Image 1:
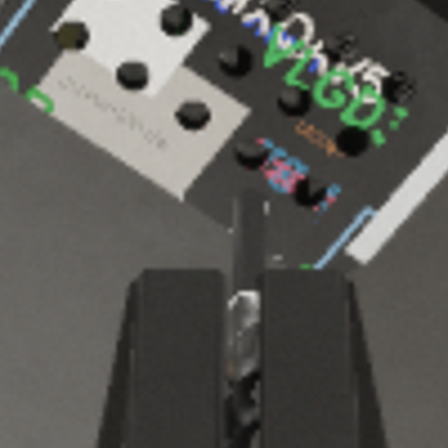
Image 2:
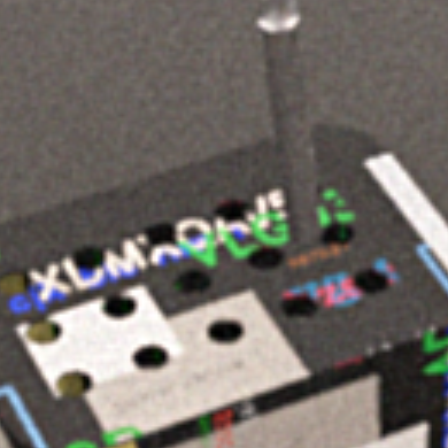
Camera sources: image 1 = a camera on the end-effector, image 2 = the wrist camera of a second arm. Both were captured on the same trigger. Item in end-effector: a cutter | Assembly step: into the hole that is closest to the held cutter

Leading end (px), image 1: x=251, y=202
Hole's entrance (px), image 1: x=251, y=154
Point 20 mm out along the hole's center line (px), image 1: x=251, y=240
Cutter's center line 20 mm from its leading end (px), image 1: x=248, y=284
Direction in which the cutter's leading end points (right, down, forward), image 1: [0.02, -0.34, 0.94]
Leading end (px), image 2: x=304, y=235
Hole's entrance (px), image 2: x=299, y=306
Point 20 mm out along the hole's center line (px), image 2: x=293, y=150
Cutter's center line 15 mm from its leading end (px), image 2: x=289, y=110
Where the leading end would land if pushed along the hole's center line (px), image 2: x=307, y=308
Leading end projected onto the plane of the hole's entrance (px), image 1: x=251, y=161
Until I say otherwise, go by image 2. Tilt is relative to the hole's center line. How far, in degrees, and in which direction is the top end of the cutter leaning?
3.9° to the left
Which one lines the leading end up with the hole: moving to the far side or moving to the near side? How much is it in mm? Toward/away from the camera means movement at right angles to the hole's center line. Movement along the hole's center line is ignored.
0.4 mm to the far side
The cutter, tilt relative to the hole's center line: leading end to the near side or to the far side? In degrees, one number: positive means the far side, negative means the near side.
-1.5
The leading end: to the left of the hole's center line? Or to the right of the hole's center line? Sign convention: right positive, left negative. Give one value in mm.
0.8
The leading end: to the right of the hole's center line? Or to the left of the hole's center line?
Right
